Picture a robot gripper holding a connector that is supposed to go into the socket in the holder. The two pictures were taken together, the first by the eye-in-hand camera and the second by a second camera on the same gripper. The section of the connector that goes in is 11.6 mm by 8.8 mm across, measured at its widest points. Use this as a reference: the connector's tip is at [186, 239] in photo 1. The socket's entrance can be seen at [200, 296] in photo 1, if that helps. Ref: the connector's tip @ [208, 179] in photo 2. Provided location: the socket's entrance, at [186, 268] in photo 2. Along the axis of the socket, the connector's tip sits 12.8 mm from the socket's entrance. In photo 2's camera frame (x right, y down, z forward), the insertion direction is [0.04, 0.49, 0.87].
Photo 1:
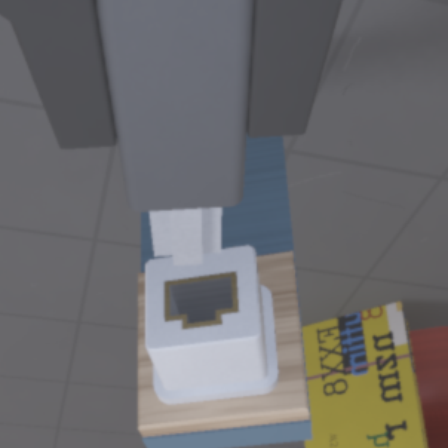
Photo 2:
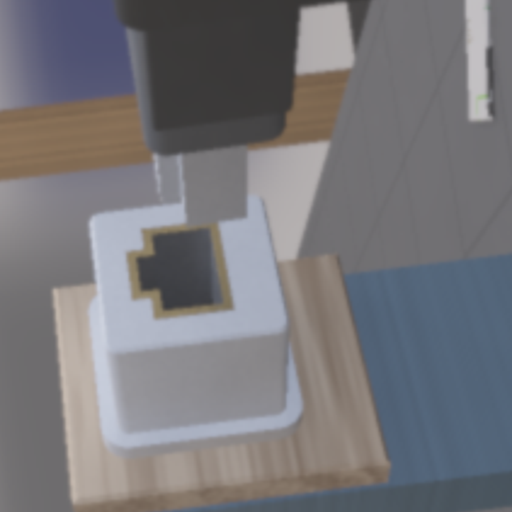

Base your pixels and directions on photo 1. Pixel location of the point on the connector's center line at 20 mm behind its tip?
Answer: [182, 153]

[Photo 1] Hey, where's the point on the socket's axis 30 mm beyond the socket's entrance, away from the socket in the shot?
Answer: [168, 182]

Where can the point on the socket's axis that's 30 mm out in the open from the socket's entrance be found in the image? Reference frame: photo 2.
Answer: [172, 46]

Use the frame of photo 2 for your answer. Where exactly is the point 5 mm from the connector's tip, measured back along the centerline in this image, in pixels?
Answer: [207, 148]

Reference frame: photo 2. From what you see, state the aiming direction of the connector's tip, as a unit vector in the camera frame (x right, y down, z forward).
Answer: [0.04, 0.35, 0.94]

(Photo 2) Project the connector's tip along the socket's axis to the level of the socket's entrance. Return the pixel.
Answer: [212, 264]

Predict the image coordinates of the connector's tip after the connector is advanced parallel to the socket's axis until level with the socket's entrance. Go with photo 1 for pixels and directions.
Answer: [199, 283]

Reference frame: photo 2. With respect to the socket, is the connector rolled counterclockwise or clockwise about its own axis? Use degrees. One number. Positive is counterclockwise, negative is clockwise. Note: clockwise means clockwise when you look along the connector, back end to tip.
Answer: 0.6

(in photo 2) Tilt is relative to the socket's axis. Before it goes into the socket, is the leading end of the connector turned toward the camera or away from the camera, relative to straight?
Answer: away

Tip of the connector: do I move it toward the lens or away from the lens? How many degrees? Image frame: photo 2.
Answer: Toward the lens, 8.7°

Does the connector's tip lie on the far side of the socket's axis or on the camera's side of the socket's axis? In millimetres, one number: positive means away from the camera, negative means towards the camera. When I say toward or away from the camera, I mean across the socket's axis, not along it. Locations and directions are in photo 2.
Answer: 0.5

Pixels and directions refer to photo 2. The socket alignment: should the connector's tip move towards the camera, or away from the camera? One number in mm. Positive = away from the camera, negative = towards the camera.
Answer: -0.5

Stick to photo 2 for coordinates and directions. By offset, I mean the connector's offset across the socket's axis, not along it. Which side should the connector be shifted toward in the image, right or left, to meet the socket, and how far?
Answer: Left, 3.0 mm

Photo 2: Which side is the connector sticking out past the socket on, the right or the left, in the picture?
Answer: right
